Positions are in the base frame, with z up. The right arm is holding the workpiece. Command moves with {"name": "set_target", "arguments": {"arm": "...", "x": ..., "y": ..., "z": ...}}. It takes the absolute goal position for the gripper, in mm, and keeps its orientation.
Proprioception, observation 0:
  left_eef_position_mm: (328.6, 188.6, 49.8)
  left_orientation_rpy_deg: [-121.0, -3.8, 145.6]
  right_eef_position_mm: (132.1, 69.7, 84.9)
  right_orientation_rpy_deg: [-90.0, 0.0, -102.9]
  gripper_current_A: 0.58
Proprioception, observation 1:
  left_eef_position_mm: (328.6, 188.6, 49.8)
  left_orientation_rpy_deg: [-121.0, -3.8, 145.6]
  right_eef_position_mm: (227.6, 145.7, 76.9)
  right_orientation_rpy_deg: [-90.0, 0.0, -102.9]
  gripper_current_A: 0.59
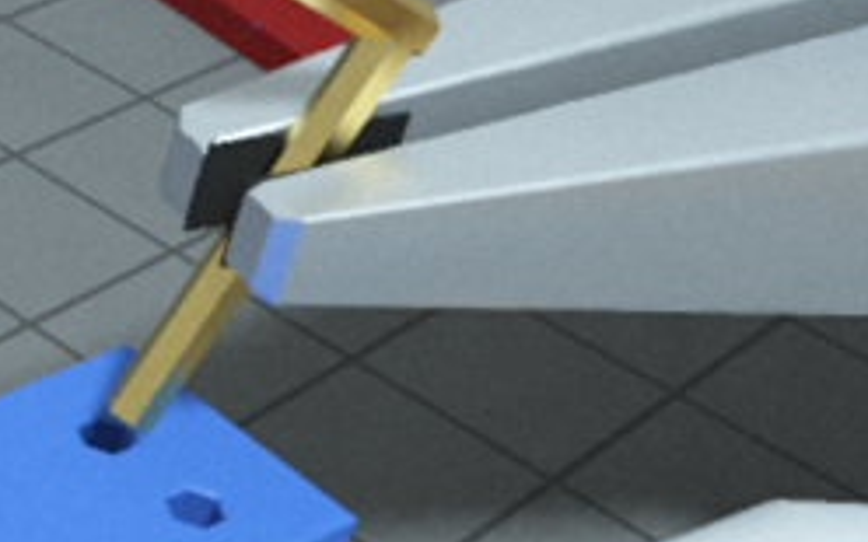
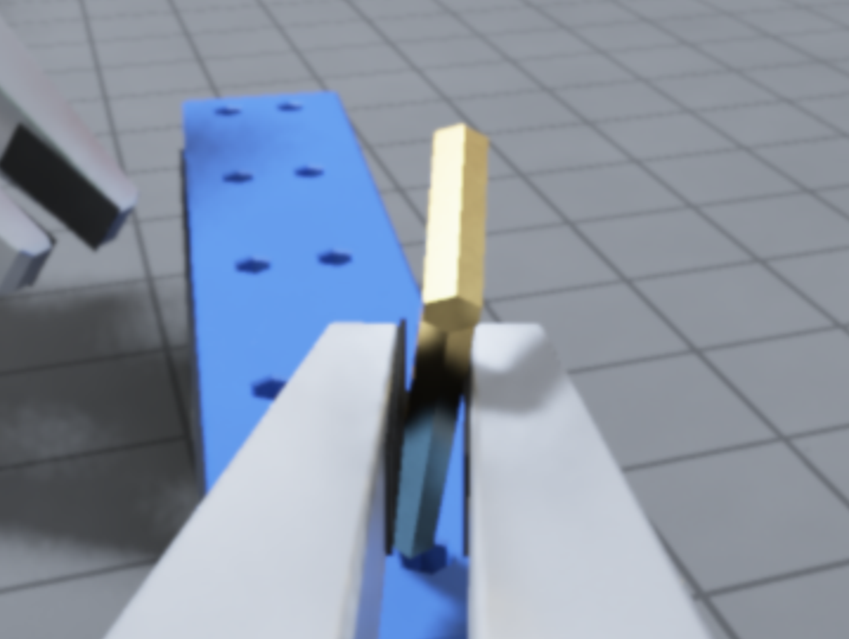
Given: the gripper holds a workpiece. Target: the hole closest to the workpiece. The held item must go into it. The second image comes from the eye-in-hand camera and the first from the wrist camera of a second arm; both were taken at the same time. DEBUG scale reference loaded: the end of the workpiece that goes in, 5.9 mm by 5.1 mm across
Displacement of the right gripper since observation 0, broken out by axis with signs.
(95.5, 76.0, -8.0)
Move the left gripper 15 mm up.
{"name": "set_target", "arguments": {"arm": "left", "x": 328.6, "y": 188.6, "z": 64.8}}
